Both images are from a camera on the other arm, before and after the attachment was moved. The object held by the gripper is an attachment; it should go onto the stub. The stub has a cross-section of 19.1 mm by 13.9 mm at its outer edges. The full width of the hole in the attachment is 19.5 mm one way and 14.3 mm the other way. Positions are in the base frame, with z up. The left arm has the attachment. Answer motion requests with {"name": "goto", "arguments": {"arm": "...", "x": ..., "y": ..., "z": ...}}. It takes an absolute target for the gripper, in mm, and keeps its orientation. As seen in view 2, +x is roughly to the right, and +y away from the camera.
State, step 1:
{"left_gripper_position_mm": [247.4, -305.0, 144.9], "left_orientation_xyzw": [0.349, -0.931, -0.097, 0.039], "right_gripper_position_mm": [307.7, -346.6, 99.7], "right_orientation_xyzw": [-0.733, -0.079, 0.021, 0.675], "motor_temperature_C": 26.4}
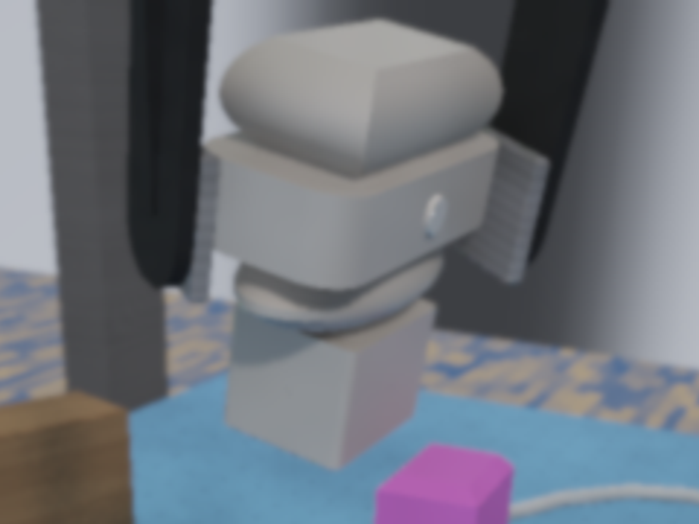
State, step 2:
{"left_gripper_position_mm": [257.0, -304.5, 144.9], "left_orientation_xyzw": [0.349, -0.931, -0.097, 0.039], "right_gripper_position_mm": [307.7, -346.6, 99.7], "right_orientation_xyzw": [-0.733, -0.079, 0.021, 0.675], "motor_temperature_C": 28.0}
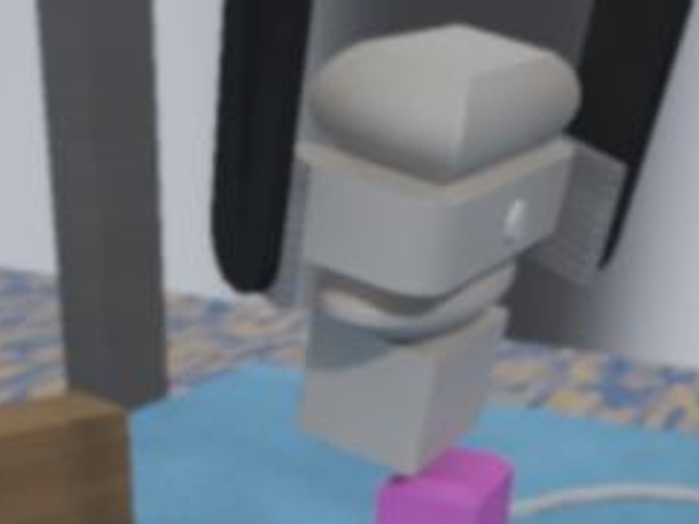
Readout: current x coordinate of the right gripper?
307.7
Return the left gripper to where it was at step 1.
{"name": "goto", "arguments": {"arm": "left", "x": 247.4, "y": -305.0, "z": 144.9}}
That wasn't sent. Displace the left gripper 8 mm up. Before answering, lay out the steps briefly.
Now at [257.0, -304.5, 144.9]
Move by [0.0, 0.0, 8.0]
x: 257.0 + 0.0 = 257.0
y: -304.5 + 0.0 = -304.5
z: 144.9 + 8.0 = 152.9
Answer: {"name": "goto", "arguments": {"arm": "left", "x": 257.0, "y": -304.5, "z": 152.9}}
